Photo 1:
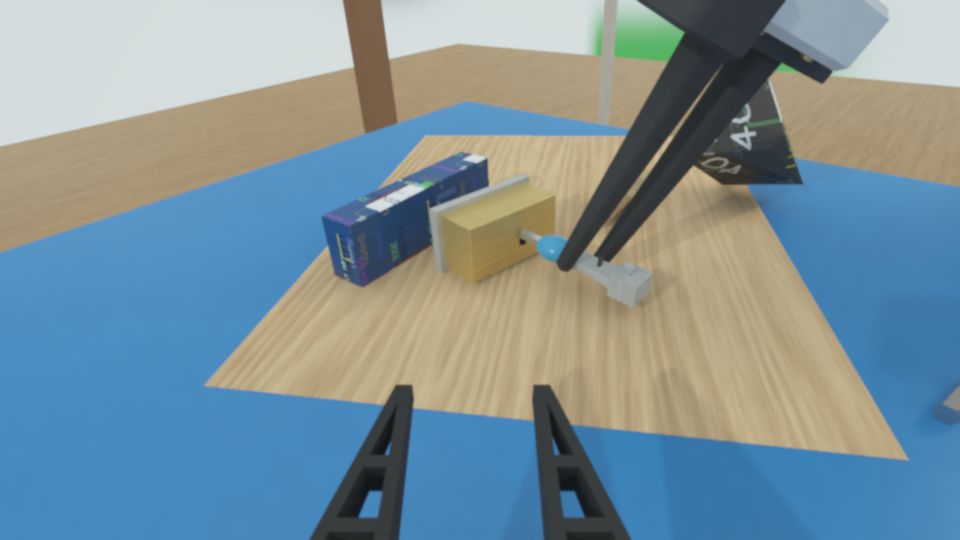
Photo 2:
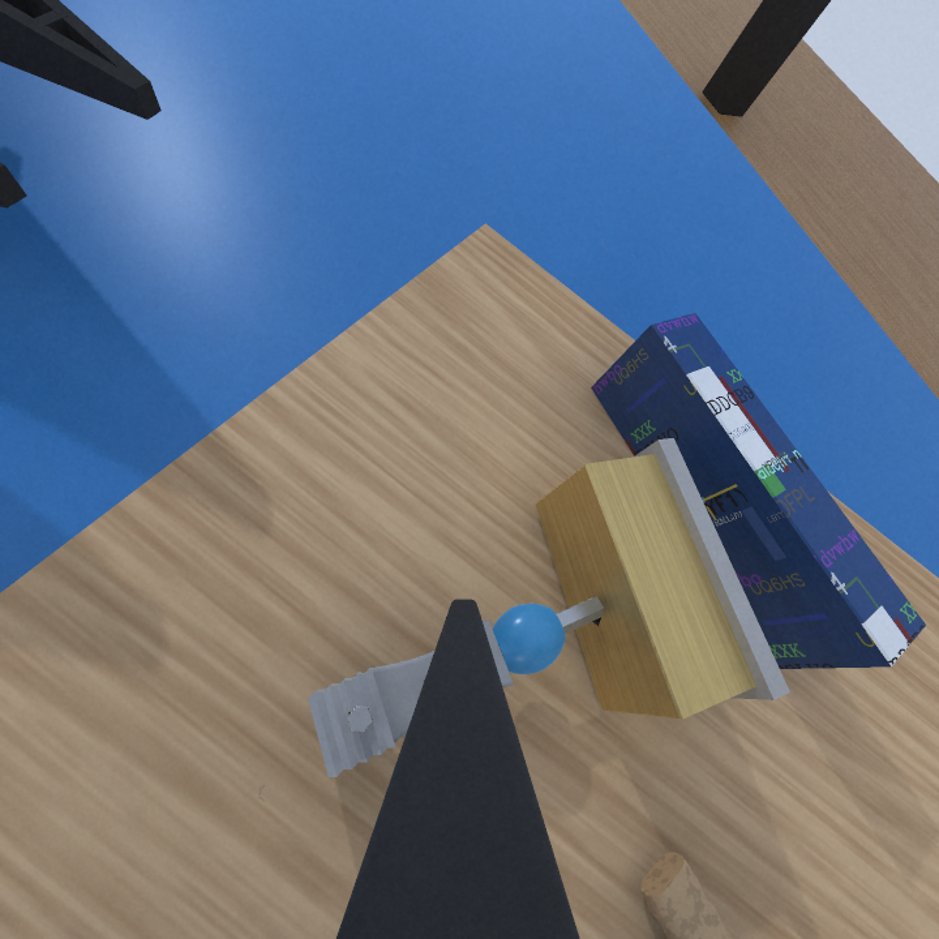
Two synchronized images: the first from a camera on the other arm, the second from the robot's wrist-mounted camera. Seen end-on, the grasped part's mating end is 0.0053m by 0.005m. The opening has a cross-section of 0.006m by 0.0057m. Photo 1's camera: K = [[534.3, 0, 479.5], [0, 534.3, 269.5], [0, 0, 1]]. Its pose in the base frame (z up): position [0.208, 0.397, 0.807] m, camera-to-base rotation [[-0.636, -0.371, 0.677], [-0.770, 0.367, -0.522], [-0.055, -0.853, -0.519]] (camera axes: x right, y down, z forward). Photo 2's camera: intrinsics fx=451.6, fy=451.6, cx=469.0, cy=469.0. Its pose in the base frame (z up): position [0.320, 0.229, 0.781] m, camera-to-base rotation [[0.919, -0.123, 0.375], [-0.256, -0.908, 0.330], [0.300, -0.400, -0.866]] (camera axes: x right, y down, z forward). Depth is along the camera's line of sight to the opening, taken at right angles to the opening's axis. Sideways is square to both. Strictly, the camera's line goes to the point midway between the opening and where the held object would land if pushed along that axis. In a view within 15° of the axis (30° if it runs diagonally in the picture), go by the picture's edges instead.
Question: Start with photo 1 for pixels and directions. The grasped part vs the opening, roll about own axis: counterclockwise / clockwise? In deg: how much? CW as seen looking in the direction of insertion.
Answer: 0°
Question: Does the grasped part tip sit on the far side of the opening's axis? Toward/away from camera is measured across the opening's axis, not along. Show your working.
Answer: Photo 1: tip at (522, 233), opening at (523, 240)
Photo 2: tip at (597, 605), opening at (593, 612)
Let g be the gap along the axis, d the offset away from photo 1's camera, and s the offset downward in photo 1
s ≈ -2.9 mm
In photo 1 it looks -1.7 mm out along the axis: 0.77 g + 0.64 d = -1.7
In photo 2 it looks -1.3 mm across the axis (down is positive): 0.77 d - 0.64 s = -1.3
Solving: g = 1.2 mm, d = -4.1 mm
Final answer: No
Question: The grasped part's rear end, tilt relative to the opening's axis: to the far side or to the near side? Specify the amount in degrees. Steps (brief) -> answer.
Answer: If it were straight, the grasped part would be seen about 50° from end-on
It's seen about 59° from end-on
Its rear end leans 59 - 50 = 9° to the far side, so its tip points to the near side
Final answer: Far side, 9°
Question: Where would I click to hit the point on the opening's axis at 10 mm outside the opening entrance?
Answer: (536, 246)
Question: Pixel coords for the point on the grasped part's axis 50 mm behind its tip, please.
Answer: (605, 272)
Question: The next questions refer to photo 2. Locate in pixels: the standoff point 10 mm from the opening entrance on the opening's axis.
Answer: (561, 622)
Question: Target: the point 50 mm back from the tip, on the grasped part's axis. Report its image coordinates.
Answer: (412, 690)
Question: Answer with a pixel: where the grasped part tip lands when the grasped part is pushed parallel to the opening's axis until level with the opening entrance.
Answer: (601, 604)
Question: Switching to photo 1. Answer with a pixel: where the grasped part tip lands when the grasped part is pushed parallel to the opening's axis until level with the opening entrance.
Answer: (521, 232)
